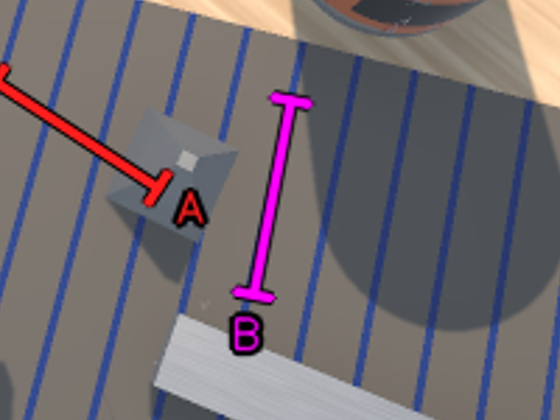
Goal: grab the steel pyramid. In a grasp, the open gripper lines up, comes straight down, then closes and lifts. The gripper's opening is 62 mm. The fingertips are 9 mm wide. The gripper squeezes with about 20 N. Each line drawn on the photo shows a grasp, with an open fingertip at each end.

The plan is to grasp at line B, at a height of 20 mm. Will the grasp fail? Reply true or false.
true
